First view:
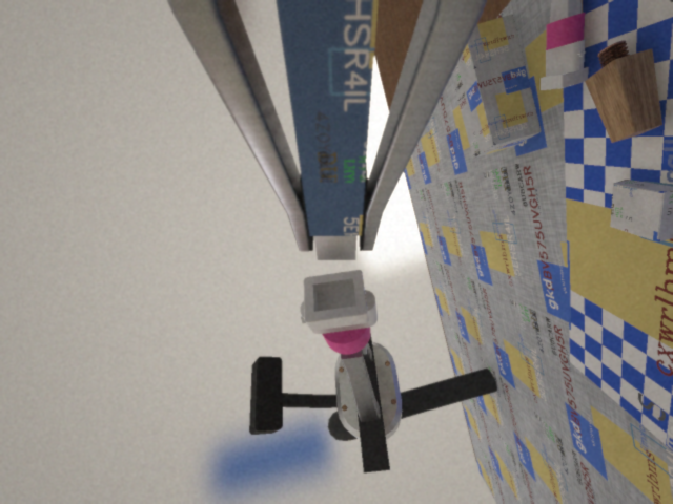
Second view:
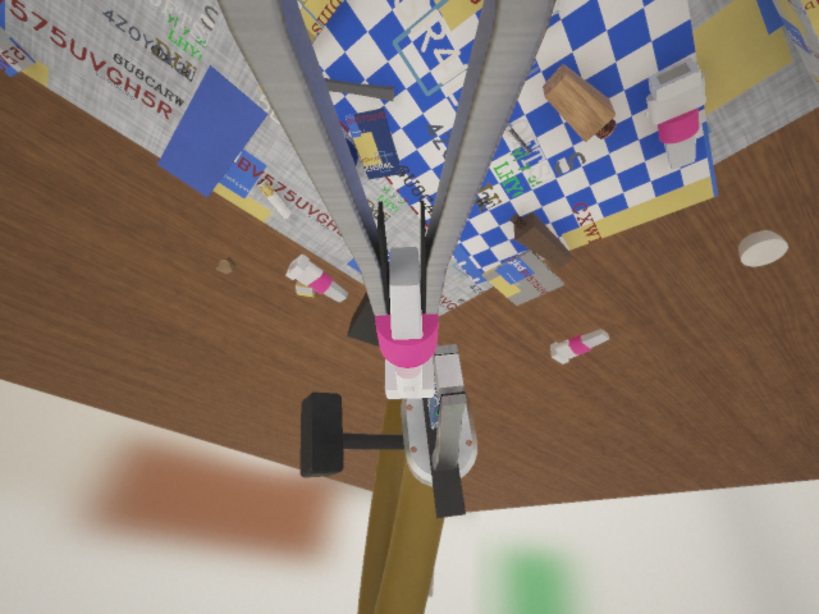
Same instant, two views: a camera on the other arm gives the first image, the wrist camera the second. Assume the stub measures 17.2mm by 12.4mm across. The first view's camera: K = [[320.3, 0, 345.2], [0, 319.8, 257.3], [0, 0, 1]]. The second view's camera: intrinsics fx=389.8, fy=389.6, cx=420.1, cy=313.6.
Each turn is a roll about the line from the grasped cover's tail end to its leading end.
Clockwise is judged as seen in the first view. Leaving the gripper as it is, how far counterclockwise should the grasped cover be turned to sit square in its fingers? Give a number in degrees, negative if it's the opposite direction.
0
